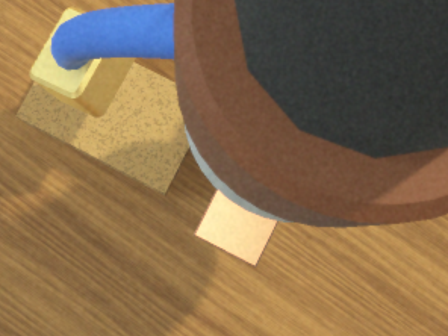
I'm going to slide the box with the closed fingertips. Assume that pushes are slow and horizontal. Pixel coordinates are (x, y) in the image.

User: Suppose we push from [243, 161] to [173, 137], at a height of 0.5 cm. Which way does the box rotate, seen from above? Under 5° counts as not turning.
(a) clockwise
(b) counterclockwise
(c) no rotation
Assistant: c
